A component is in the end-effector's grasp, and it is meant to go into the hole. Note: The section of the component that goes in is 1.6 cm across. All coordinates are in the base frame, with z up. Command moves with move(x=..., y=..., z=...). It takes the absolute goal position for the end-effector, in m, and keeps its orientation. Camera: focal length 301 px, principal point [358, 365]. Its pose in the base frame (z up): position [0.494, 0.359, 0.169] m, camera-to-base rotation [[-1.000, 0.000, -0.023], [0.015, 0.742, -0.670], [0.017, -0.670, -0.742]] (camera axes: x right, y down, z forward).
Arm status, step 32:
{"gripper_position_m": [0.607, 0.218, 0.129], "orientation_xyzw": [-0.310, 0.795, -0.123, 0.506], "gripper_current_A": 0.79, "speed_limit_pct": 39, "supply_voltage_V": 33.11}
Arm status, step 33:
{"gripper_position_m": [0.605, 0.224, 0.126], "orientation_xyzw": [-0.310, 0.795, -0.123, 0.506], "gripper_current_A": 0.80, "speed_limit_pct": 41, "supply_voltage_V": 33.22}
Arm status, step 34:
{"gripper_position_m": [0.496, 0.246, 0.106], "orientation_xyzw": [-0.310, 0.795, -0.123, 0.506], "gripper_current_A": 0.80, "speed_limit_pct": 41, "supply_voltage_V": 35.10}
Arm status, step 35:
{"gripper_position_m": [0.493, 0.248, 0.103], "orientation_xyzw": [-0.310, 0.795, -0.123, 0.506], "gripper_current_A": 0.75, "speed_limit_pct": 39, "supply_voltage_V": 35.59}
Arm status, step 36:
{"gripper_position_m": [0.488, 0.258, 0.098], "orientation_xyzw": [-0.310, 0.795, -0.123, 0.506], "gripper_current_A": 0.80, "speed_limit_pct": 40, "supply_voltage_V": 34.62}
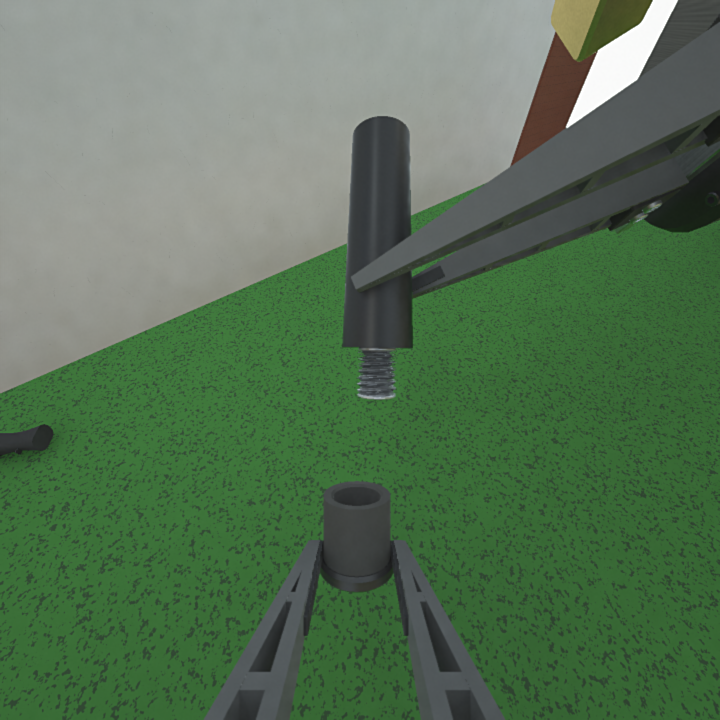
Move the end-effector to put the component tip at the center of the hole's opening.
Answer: move(x=0.496, y=0.292, z=0.087)
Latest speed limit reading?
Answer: 40%
